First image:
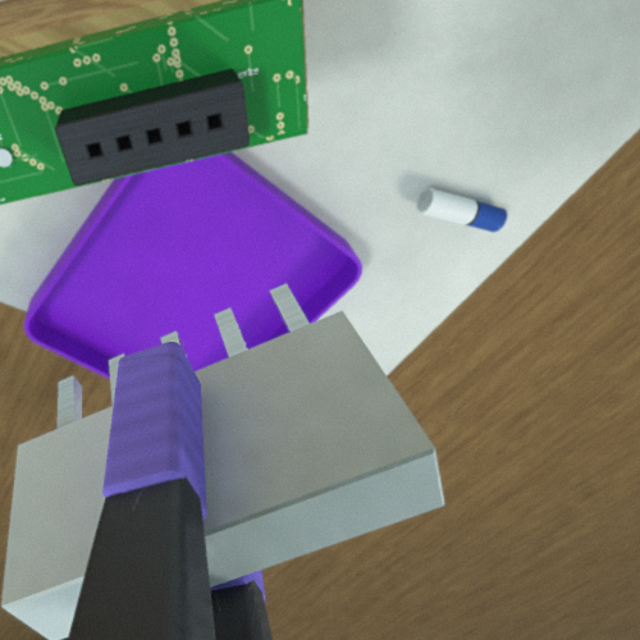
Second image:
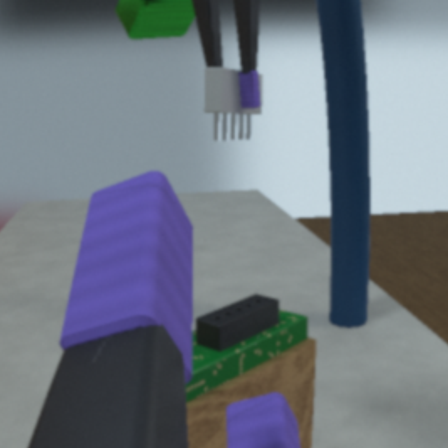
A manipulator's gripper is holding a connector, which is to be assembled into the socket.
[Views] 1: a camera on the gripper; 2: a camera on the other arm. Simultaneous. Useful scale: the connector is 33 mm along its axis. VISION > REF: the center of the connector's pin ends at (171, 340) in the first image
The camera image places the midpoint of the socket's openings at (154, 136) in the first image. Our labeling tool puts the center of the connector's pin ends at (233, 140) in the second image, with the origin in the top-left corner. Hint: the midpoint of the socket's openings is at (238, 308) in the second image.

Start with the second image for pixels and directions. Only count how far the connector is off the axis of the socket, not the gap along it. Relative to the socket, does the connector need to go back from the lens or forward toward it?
Back from the lens, 0.8 mm.

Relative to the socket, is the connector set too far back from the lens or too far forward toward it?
Too far forward toward the lens, 0.8 mm.

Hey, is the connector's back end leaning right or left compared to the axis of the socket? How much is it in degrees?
Right, 3°

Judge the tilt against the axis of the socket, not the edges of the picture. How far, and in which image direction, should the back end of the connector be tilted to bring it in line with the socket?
3° to the left

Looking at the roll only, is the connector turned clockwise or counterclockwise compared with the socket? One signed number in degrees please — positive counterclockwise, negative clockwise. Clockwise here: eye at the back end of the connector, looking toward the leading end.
11

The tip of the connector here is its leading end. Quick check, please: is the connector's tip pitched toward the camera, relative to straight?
Yes
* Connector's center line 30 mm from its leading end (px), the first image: (215, 529)
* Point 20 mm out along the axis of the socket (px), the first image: (157, 165)
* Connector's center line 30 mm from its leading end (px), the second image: (235, 77)
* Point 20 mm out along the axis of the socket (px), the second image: (238, 270)
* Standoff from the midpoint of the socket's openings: 85.0 mm
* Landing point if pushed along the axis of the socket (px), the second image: (237, 309)
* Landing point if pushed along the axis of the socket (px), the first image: (150, 137)
